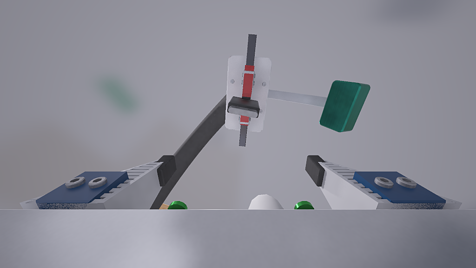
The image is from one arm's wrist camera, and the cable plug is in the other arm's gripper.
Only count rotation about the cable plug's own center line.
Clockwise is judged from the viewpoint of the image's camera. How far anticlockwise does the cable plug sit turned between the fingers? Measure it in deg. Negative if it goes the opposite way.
-6
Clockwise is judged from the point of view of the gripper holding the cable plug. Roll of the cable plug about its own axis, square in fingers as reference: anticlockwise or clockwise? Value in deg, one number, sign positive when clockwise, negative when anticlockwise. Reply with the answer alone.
-6
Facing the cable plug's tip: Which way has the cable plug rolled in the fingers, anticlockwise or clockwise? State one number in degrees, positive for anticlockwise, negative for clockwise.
-6
